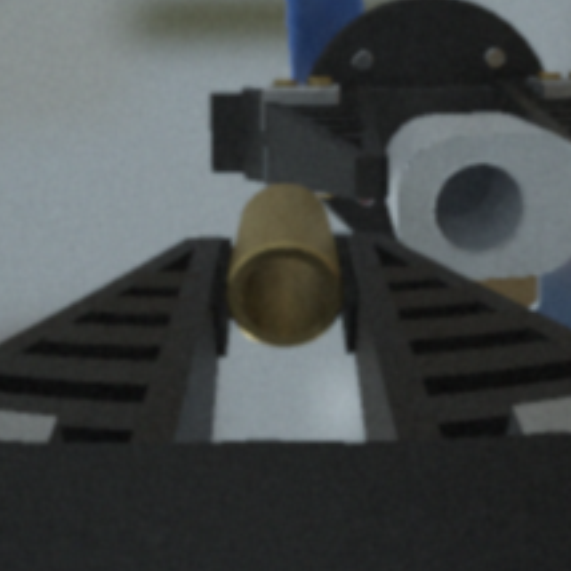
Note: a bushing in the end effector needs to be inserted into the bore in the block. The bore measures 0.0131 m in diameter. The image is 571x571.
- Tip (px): (284, 227)
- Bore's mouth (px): (479, 208)
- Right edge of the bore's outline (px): (524, 207)
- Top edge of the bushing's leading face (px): (284, 183)
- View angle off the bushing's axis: 19°
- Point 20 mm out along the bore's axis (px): (512, 248)
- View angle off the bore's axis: 18°
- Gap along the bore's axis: 0.8 mm
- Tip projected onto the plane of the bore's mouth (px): (284, 225)
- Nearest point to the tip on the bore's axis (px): (480, 210)
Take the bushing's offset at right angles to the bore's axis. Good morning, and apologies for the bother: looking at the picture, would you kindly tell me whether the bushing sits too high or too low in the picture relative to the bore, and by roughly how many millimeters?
Too low, by 2.4 mm
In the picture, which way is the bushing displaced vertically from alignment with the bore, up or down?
Down
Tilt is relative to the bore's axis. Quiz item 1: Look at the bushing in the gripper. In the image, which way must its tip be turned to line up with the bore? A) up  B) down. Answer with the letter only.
B
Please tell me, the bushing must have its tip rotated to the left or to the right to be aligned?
To the right.
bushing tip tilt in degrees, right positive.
-5
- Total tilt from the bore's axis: 6°
